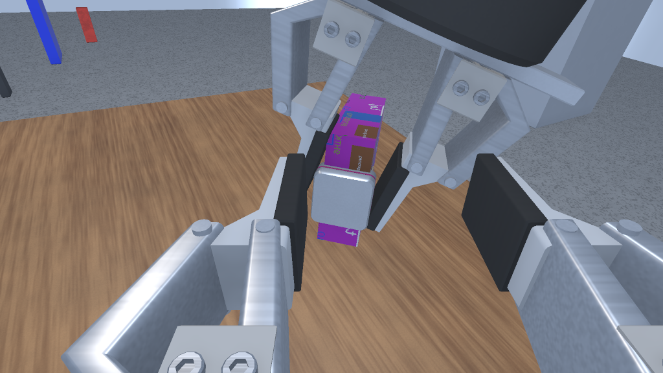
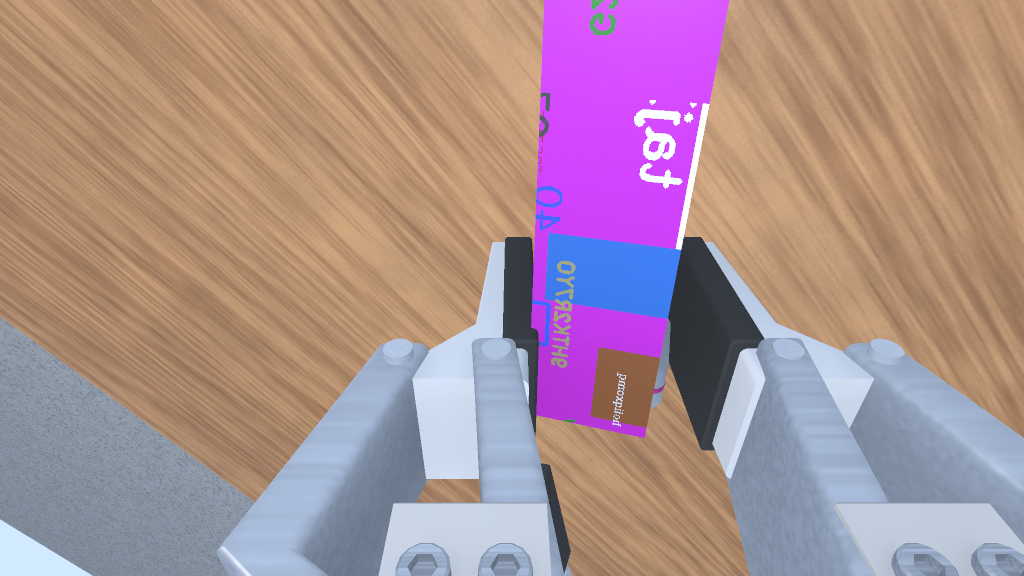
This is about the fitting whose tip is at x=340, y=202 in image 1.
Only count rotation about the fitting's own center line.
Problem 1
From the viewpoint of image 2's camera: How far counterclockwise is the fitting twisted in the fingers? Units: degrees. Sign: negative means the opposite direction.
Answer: -16
